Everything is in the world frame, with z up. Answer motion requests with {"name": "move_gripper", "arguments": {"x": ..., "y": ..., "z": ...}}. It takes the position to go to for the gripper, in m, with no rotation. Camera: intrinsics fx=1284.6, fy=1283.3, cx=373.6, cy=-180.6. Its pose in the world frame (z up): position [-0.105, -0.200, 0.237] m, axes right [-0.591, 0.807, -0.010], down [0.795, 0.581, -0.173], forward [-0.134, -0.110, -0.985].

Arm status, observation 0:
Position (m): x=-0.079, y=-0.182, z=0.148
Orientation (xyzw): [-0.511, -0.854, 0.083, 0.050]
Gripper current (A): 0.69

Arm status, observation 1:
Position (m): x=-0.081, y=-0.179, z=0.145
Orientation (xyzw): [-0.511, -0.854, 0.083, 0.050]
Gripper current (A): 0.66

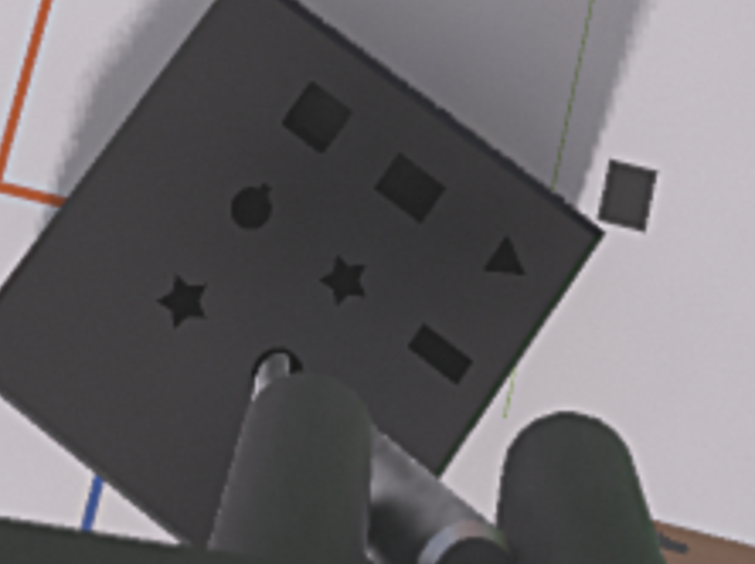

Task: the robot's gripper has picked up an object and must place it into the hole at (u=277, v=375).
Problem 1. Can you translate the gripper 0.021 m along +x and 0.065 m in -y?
{"name": "move_gripper", "arguments": {"x": -0.060, "y": -0.244, "z": 0.145}}
